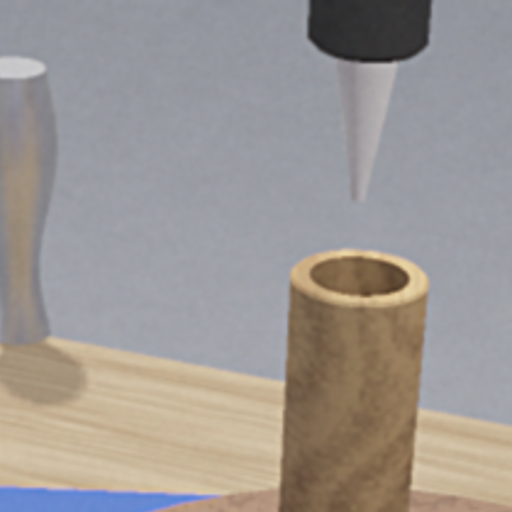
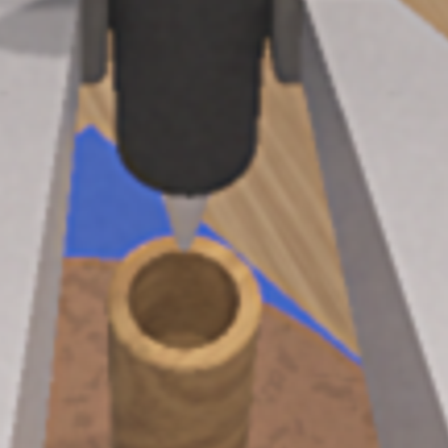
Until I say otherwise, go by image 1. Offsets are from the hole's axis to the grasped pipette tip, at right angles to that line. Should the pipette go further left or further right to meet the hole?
right
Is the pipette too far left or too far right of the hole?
left
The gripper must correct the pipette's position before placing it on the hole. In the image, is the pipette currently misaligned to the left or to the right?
To the left
